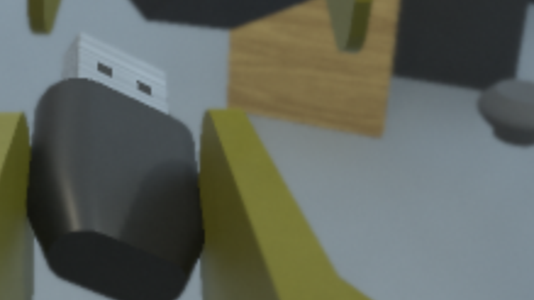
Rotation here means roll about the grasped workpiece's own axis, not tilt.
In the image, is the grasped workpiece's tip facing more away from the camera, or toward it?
away
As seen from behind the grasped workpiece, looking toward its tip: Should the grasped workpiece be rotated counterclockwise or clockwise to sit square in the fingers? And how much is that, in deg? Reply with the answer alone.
counterclockwise, 31.1°
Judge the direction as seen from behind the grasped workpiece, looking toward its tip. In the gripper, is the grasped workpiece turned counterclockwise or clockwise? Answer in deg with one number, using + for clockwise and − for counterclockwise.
31.1
